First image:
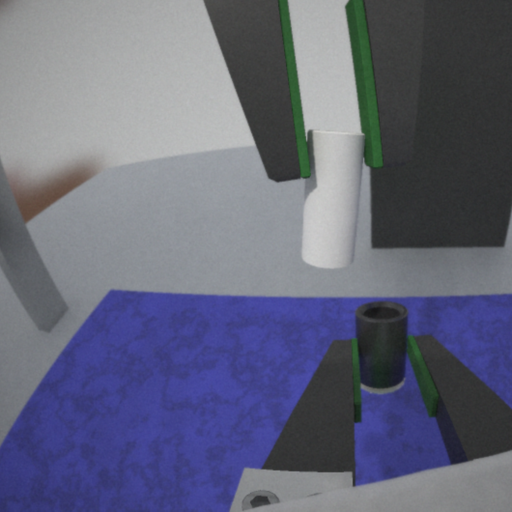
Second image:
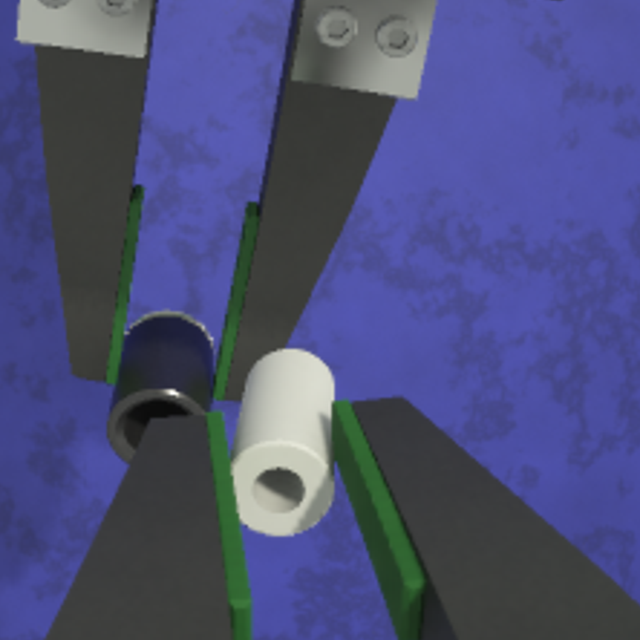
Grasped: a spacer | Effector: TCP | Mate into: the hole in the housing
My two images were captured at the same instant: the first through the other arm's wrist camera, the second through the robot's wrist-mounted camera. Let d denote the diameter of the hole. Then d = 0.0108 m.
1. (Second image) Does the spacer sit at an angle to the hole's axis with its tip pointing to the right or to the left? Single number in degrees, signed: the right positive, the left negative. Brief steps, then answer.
Tip at (290, 390)
20 mm back along its center line: (281, 468)
If it were straight, that would be at (299, 498)
The difference has a component of 20.4 px to the left
At about 10.06 px/mm, that's 20.4 / 10.06 = 2.0 mm
Its back end leans asin(2.0 / 20) = 6° that way, so its tip points to the right
Answer: 6

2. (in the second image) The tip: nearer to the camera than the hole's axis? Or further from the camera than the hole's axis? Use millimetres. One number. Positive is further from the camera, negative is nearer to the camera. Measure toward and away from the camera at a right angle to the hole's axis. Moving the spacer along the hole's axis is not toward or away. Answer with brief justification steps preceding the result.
The second image: tip at (290, 390), hole at (158, 434)
The first image: tip at (327, 257), hole at (381, 310)
Let g be the gap along the axis, d the offset away from the second image's camera, and s the offset to the right in the second image
s ≈ 17.0 mm
In the second image it looks -6.5 mm out along the axis: 0.59 g + 0.81 d - 0.08 s = -6.5
In the first image it looks 10.5 mm out along the axis: 0.92 g + 0.38 d - 0.1 s = 10.5
Solving: g = 22.7 mm, d = -22.9 mm
Answer: -22.9

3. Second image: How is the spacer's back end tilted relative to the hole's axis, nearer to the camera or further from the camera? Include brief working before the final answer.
Tip at (290, 390)
20 mm back along its center line: (281, 468)
If it were straight, that would be at (299, 498)
The difference has a component of 27.5 px nearer to the camera
At about 7.81 px/mm, that's 27.5 / 7.81 = 3.5 mm
Its back end leans asin(3.5 / 20) = 10° that way, so its tip points further from the camera
Answer: Nearer
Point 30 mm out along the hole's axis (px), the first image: (379, 206)
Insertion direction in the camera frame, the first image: [0.06, 0.97, 0.22]
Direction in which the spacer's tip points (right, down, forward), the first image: [-0.06, 0.93, 0.38]
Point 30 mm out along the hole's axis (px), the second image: (142, 572)
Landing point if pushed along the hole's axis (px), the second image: (281, 300)
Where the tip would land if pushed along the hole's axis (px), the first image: (333, 356)
